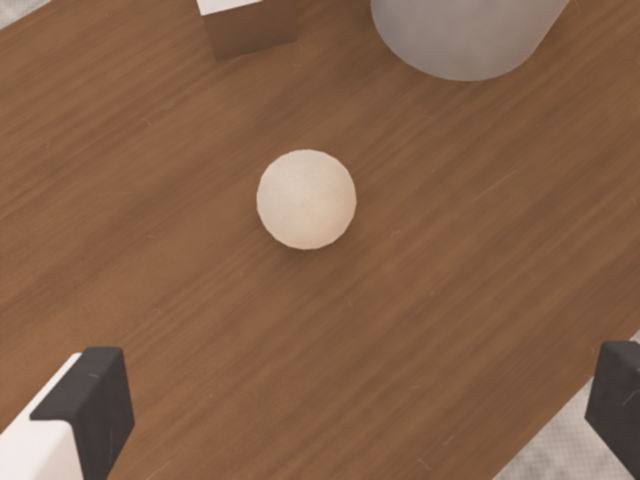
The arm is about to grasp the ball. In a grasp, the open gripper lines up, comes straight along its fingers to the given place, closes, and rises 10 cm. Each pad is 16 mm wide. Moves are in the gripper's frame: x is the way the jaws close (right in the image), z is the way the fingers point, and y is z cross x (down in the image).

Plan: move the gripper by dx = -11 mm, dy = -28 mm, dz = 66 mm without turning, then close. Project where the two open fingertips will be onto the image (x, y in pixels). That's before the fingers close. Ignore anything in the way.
(164, 181) and (452, 179)

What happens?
It slips out of the fingers as they lift.
